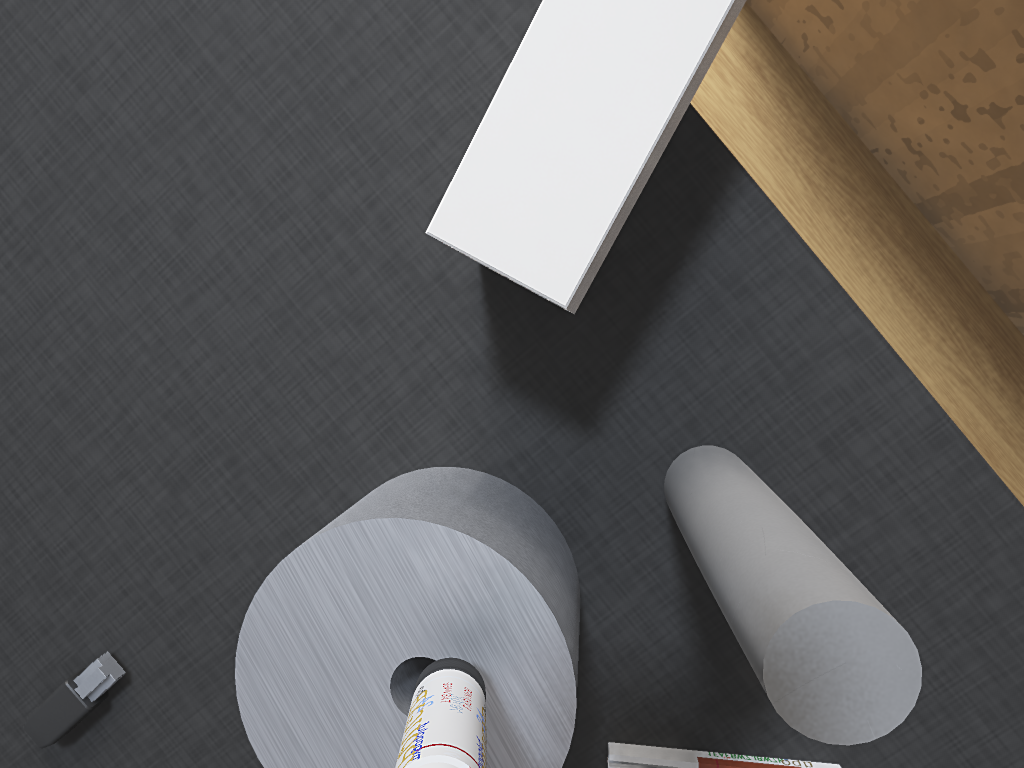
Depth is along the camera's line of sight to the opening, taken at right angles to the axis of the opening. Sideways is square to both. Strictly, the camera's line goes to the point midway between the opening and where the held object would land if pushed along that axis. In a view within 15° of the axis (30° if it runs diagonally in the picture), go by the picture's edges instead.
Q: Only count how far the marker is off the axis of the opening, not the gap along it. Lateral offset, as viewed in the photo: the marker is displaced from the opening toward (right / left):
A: Right
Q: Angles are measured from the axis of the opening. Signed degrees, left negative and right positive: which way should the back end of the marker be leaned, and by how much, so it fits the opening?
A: -5°
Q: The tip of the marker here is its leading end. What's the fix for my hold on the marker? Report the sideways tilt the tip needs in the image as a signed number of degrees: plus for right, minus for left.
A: 5°
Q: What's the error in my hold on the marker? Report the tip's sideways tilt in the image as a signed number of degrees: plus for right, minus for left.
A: -5°
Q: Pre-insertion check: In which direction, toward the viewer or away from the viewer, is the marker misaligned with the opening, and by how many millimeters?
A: Toward the viewer, 10.9 mm
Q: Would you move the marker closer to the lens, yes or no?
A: No
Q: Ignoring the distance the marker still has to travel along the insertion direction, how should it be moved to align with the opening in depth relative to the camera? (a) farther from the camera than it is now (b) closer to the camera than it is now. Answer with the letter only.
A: a
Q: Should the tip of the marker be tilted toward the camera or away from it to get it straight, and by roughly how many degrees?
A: Toward the camera, 11°
